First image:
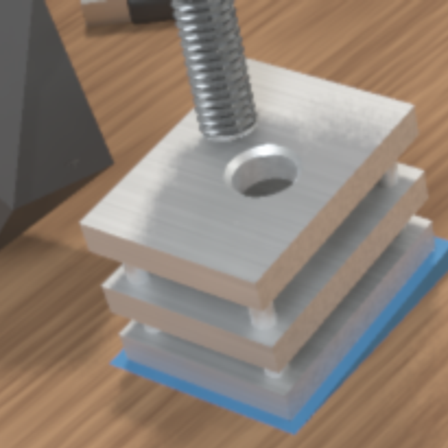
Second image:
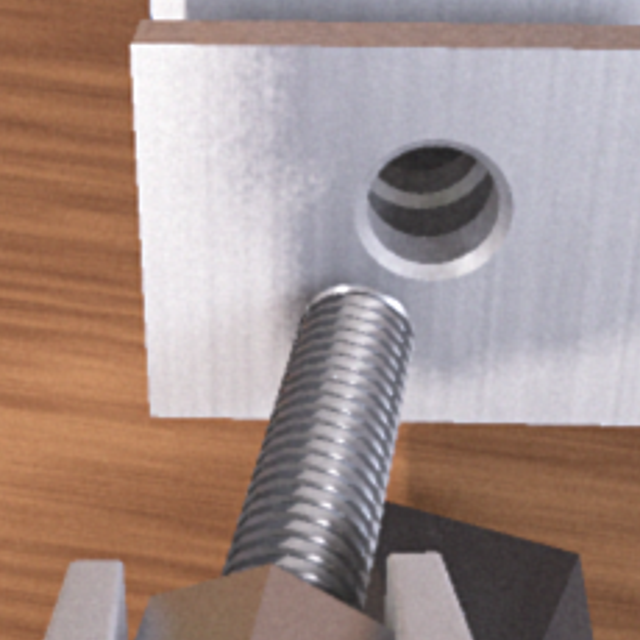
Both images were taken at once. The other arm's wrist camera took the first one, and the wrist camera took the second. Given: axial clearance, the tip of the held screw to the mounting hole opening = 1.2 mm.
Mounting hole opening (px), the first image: [263, 171]
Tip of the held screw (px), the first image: [229, 128]
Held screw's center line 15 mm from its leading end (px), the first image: [214, 56]
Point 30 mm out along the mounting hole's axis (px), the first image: [231, 37]
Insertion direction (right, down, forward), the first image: [0.12, 0.61, 0.78]
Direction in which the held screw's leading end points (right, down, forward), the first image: [0.12, 0.75, 0.65]
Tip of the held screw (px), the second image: [358, 329]
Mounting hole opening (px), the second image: [433, 211]
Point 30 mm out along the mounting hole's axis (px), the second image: [459, 384]
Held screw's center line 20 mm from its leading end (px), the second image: [323, 464]
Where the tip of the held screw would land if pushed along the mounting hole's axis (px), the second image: [357, 323]
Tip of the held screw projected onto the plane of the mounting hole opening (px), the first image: [230, 133]
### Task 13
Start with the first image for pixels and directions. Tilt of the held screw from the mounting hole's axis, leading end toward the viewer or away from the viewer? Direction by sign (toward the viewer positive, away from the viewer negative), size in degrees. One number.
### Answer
11
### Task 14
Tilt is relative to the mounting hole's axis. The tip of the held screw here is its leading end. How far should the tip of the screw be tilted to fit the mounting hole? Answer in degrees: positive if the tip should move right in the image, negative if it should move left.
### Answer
+2°
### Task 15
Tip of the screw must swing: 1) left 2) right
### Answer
2
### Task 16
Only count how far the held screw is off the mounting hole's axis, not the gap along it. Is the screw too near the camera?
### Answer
No
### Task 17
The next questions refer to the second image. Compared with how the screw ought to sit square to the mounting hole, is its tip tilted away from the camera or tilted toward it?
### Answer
Toward it
